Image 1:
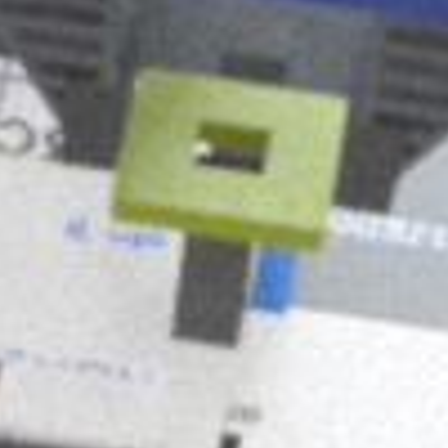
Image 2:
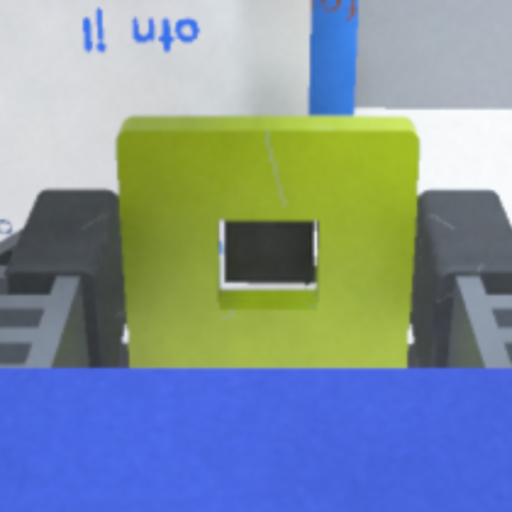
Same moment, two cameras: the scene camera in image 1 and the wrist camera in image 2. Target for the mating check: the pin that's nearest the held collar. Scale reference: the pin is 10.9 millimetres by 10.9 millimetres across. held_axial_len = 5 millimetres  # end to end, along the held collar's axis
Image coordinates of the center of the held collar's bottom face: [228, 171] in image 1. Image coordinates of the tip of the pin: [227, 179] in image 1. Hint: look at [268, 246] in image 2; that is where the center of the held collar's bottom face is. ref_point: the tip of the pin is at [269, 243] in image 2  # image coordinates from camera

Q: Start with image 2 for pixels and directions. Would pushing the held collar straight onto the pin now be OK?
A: Yes. It's lined up and straight, so slide it straight on.

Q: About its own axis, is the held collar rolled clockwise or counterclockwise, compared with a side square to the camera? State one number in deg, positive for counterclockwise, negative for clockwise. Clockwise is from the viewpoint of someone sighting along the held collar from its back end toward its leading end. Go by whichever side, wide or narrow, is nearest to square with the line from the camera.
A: 0.0
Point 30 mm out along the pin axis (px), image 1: [249, 24]
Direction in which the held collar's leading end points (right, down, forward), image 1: [-0.05, 0.72, 0.69]
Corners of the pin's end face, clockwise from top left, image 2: [223, 202], [315, 202], [313, 283], [224, 283]
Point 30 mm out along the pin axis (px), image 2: [269, 388]
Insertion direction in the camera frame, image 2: [0.00, -0.41, 0.91]
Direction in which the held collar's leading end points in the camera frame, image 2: [0.00, -0.41, 0.91]
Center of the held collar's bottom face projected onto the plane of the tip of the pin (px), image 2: [268, 241]
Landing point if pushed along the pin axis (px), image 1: [227, 178]

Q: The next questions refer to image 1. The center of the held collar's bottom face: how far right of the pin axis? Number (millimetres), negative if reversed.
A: -0.1
